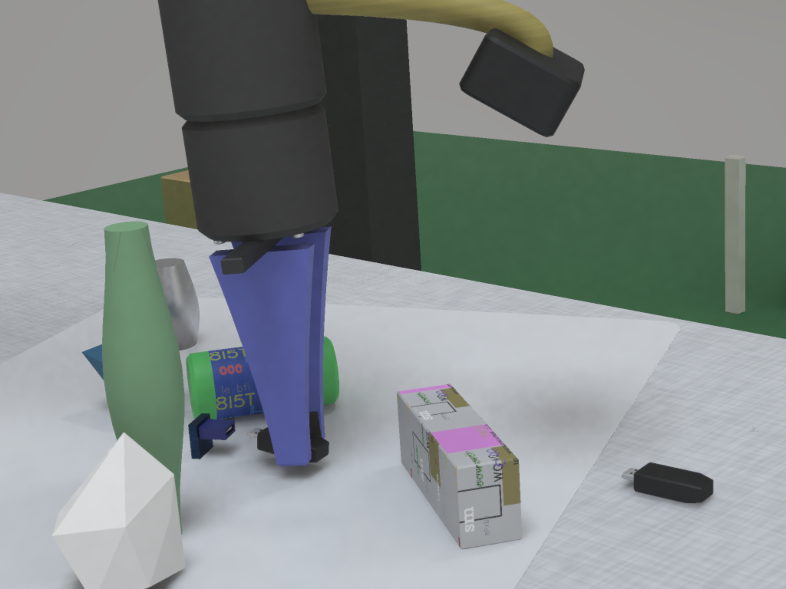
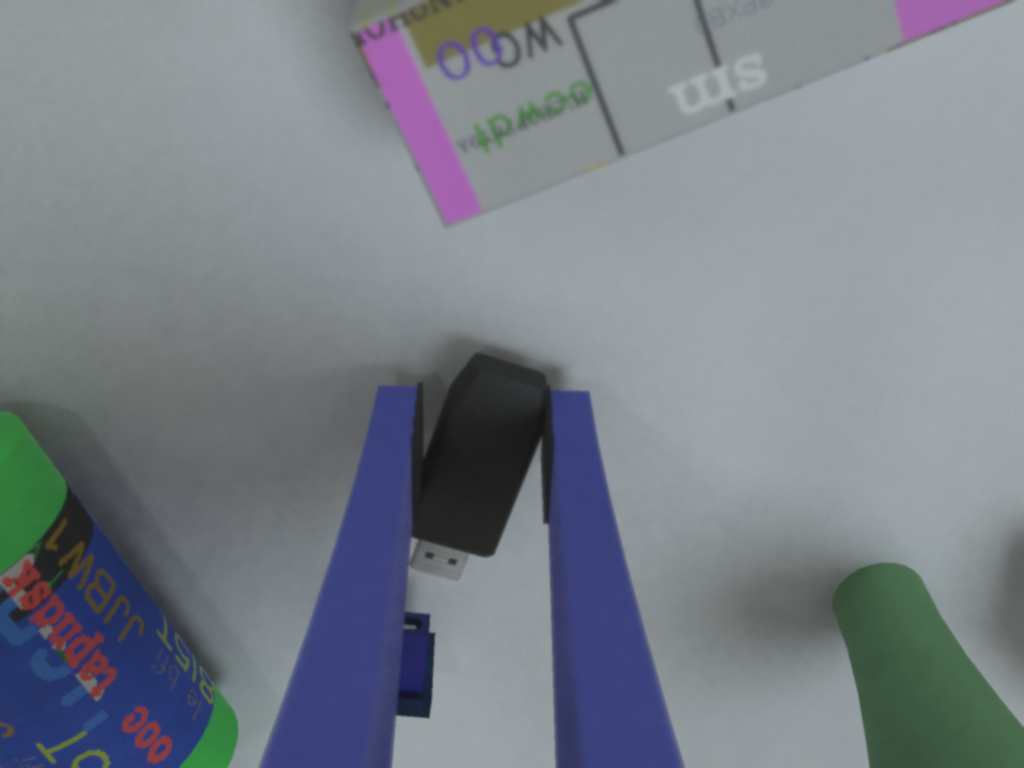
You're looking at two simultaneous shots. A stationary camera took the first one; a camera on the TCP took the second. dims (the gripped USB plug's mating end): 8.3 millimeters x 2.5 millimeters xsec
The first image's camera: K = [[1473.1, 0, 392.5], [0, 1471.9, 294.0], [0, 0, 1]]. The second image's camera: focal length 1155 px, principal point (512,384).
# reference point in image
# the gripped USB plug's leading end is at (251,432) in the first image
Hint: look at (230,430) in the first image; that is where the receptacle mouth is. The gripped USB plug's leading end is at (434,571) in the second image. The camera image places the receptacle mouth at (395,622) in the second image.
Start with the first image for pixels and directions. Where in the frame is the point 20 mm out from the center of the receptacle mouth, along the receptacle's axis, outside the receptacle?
(272,432)

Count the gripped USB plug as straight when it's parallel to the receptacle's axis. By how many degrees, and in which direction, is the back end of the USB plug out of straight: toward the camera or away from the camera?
8.3°, toward the camera

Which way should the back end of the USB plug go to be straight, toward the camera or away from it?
Away from the camera, by 8.3°.

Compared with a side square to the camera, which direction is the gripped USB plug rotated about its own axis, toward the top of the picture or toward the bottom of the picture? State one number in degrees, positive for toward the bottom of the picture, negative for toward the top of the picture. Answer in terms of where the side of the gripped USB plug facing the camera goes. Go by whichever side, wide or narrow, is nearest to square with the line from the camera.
27.3

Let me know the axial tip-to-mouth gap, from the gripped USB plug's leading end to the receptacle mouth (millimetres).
12 mm

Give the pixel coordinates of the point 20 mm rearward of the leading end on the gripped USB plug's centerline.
(291,443)

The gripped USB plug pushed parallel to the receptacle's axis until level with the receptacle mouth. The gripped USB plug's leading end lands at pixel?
(225,431)

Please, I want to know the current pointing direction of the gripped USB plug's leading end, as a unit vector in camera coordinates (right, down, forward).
[-0.88, -0.19, 0.43]

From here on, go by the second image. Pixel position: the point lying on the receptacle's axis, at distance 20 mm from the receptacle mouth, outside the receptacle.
(406,523)

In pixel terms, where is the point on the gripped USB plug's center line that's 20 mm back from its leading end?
(476,461)

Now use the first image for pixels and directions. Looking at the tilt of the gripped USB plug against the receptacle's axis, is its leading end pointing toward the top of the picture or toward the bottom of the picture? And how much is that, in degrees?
up, 10.9 degrees

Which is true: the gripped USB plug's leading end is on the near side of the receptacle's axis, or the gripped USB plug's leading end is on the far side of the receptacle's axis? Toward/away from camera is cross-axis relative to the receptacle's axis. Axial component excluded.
near side

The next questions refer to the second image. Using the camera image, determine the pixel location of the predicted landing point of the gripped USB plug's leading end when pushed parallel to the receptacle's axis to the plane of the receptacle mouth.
(426,631)

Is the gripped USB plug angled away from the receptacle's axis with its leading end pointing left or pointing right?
left

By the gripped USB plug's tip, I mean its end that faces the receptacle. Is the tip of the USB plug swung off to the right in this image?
No.

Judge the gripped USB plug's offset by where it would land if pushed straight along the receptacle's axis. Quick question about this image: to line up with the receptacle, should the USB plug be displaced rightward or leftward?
It should be displaced leftward.
